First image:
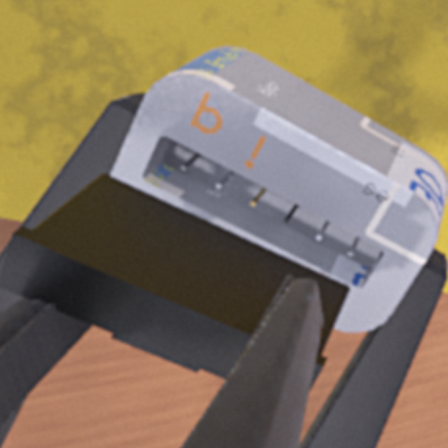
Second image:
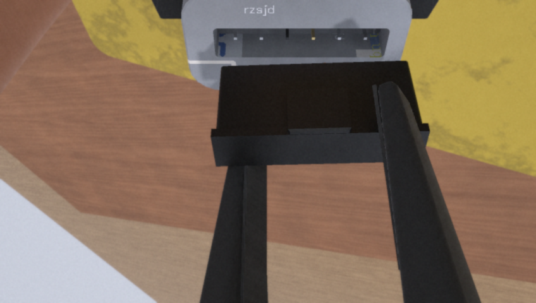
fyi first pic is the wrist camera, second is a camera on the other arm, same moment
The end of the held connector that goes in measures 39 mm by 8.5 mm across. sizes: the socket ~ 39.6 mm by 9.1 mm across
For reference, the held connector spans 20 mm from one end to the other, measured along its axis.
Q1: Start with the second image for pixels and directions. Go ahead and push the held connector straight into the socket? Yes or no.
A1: No. Tilt the held connector's back end 4° farther from the camera, pivoting on its leading end. Roll it 2° clockwise, as seen from its back end. Move the held connector 2.4 mm left and 1.8 mm farther from the camera. Then push it straight in.
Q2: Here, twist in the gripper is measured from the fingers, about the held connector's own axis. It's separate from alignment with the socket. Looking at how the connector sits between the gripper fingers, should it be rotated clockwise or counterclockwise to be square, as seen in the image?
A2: Counterclockwise
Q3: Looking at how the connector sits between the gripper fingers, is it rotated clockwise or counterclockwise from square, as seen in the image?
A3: Clockwise
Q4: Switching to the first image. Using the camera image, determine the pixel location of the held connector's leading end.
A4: [223, 251]
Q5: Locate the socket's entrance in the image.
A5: [266, 216]
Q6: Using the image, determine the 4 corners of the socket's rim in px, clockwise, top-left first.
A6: [160, 133], [385, 251], [361, 290], [140, 178]
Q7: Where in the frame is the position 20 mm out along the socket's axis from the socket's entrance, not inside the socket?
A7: [225, 271]
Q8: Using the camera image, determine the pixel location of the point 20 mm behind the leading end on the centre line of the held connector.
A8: [166, 327]
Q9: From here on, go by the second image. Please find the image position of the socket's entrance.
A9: [300, 43]
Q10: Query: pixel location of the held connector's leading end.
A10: [313, 77]
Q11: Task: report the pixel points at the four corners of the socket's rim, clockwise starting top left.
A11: [212, 28], [390, 28], [383, 57], [215, 57]
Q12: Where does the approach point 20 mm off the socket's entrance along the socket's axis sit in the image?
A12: [303, 111]
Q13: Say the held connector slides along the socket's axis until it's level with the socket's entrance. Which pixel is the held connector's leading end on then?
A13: [311, 36]
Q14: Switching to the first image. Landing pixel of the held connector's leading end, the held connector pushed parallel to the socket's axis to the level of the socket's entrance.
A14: [249, 218]
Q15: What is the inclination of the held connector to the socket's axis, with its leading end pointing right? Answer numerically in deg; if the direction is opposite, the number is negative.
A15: 2
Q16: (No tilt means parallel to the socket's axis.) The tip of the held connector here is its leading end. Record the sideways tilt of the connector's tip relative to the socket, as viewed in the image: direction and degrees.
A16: Right, 2°
